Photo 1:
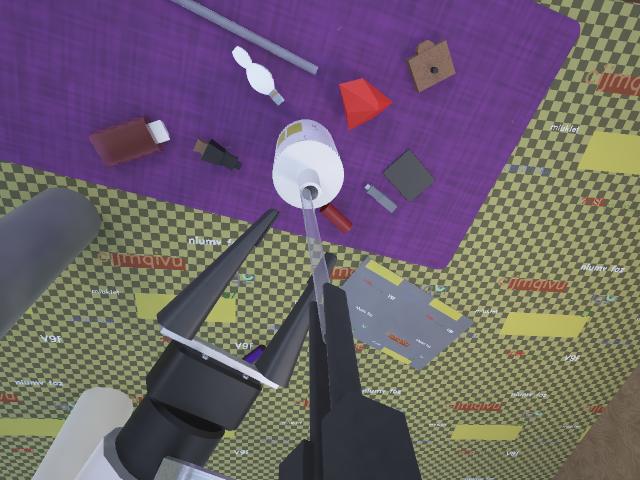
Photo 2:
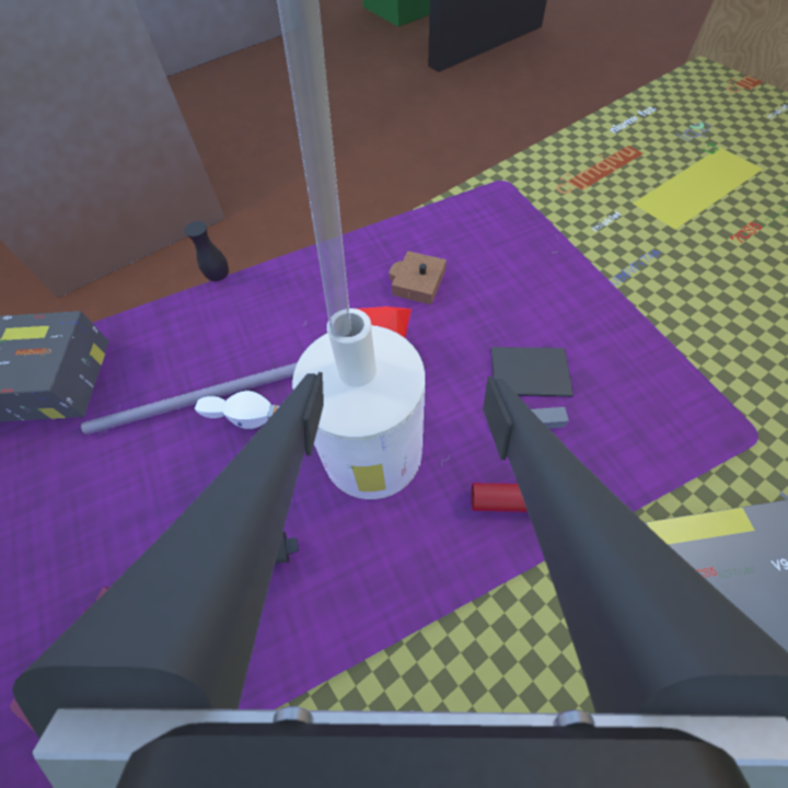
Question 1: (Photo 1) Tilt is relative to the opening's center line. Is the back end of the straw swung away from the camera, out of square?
Yes

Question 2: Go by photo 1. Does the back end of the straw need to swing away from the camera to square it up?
No

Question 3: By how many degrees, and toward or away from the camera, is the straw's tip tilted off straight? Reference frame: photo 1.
2 degrees, toward the camera.

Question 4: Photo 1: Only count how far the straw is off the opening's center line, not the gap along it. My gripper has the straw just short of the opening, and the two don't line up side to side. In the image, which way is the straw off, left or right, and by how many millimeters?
Left, 4 mm

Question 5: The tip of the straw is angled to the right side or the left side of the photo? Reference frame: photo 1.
It is angled to the left side.
